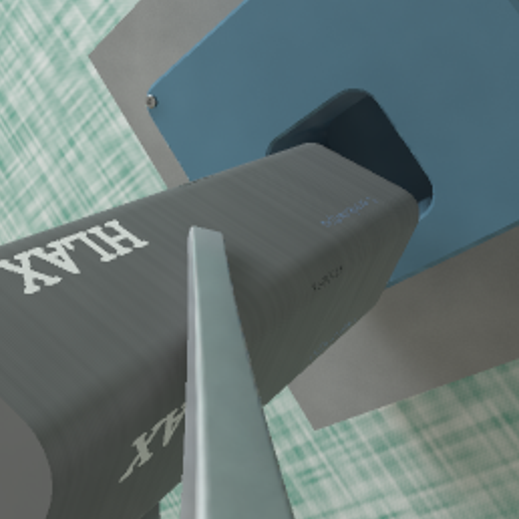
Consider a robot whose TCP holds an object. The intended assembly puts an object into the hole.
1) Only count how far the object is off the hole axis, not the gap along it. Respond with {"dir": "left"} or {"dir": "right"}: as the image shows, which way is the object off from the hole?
{"dir": "right"}
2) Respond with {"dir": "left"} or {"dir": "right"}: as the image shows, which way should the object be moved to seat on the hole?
{"dir": "left"}
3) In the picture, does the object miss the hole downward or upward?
It misses downward in the picture.
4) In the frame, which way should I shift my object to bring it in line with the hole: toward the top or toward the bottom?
top
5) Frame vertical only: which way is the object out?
Toward the bottom
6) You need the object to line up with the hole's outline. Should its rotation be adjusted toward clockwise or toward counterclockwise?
It should be adjusted toward clockwise.
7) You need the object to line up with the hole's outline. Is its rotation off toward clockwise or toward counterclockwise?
It's off toward counterclockwise.
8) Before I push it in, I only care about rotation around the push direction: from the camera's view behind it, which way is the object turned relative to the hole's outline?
Counterclockwise
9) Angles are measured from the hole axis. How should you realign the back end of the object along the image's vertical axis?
Tilt it down
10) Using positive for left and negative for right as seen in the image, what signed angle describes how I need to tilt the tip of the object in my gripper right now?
2°
